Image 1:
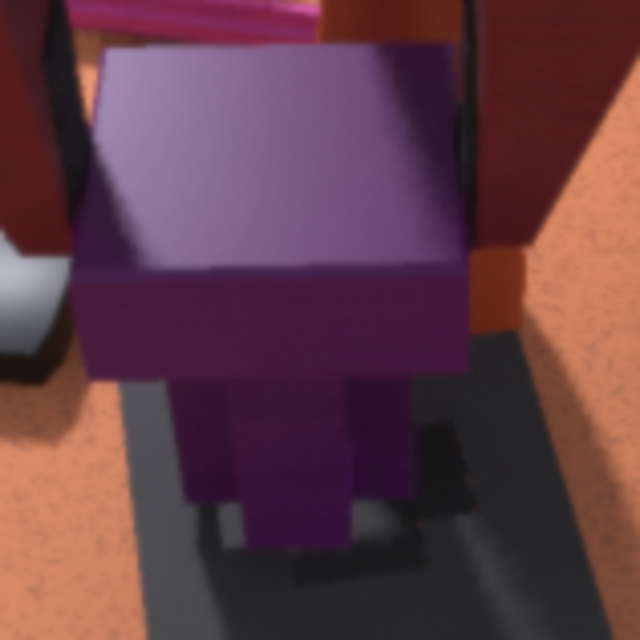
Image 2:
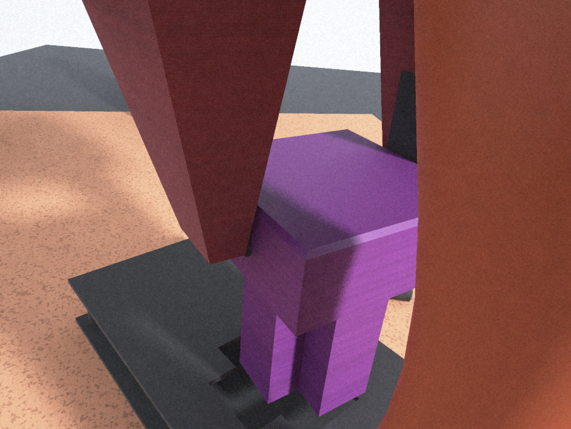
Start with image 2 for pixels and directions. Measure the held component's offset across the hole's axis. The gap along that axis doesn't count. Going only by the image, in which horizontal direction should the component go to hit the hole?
Leftward
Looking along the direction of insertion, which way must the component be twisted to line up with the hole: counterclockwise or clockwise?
counterclockwise
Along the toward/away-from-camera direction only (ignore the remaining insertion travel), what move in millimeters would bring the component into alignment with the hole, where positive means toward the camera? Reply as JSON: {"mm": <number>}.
{"mm": 3}
